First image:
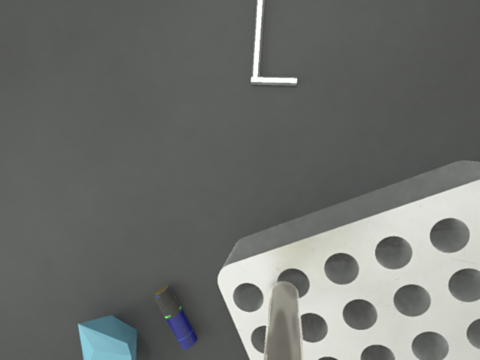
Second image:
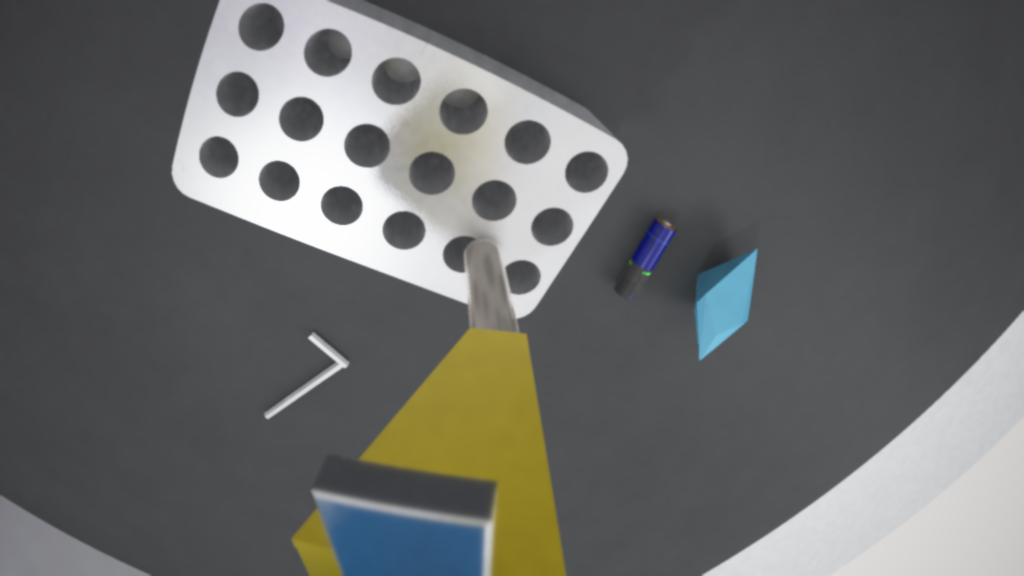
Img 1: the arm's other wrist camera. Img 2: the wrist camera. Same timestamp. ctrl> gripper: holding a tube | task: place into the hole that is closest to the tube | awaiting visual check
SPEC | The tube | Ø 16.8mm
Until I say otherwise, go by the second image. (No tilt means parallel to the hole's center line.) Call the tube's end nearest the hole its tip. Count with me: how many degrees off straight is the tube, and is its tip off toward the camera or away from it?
2.2 degrees, away from the camera.
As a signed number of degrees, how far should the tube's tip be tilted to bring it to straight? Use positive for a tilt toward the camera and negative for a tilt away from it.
+2.2°
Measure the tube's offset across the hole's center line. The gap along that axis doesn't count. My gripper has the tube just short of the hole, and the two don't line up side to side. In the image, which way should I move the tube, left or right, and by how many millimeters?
Left, 8.2 mm
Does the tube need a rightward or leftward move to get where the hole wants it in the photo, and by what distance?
Leftward, 8.2 mm
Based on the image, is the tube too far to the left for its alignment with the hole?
No
